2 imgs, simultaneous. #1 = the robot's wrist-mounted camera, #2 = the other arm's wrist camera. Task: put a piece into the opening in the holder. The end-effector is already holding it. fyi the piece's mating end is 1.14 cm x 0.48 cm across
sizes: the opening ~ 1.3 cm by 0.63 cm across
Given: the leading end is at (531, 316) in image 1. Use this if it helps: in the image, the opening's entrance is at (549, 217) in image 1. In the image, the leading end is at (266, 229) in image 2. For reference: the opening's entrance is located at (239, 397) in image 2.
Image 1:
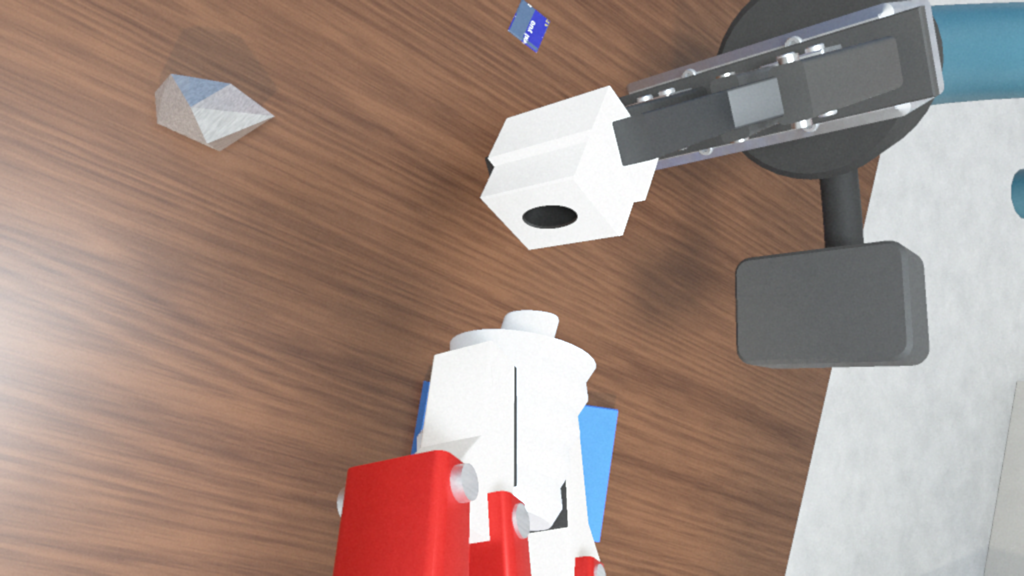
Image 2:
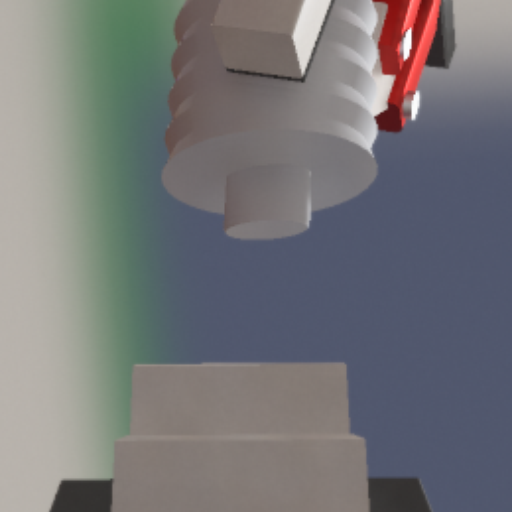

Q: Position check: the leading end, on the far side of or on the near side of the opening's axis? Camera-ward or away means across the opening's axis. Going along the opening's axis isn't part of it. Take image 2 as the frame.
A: Near side
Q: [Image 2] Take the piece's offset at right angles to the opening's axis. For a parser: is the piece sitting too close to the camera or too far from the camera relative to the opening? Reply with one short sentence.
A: It is too close to the camera.
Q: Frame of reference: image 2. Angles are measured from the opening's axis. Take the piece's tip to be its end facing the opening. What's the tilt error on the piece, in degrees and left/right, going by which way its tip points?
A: 2.8° left
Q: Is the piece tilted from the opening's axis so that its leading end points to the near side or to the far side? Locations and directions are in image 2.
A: Far side
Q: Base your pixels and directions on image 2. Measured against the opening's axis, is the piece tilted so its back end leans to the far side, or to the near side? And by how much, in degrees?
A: Near side, 3.0°
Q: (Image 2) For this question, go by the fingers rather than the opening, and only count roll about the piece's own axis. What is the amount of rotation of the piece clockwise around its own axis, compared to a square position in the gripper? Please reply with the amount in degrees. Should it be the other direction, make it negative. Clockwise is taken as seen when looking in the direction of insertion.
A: 0.0
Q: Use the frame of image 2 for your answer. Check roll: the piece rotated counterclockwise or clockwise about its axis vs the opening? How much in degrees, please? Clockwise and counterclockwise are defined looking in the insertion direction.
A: Clockwise, 12.0°
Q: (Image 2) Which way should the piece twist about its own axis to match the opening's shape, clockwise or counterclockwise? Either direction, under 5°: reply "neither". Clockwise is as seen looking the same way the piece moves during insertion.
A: Counterclockwise
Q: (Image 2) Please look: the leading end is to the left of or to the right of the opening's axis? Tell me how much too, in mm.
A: Right, 3.6 mm
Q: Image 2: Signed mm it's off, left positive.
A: -3.6 mm
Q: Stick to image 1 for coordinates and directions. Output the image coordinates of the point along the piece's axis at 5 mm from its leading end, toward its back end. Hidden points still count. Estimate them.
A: (524, 340)
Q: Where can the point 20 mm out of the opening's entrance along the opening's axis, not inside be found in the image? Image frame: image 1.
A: (517, 297)
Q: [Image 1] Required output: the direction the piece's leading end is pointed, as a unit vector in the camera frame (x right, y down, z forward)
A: [0.26, -0.84, 0.48]
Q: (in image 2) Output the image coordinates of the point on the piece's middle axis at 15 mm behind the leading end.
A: (269, 134)
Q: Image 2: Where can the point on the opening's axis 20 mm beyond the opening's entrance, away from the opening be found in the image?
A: (238, 260)
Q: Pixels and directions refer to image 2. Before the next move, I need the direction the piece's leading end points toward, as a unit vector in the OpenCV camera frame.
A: [-0.04, 0.92, -0.40]
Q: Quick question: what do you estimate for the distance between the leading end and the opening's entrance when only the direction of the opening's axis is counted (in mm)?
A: 23.3 mm
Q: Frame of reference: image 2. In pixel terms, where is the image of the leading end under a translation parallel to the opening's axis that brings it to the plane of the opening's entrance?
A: (269, 389)
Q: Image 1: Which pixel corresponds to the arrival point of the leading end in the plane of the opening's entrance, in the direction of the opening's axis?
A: (568, 220)
